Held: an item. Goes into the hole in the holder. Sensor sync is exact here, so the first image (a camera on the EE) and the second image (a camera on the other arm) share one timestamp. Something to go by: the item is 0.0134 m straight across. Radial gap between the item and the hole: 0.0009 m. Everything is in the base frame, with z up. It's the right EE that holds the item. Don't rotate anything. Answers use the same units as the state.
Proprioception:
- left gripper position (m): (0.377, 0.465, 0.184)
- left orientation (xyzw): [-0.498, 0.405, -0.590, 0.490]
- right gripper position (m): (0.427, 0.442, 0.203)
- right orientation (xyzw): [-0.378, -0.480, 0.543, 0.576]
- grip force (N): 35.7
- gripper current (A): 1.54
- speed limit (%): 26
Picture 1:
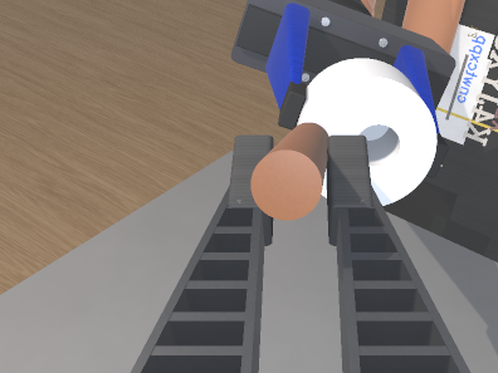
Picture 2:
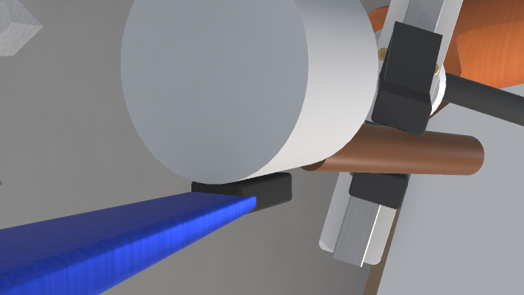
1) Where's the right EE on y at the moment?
0.442
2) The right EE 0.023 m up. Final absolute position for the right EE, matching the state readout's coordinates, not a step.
(0.427, 0.442, 0.226)
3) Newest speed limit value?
26%
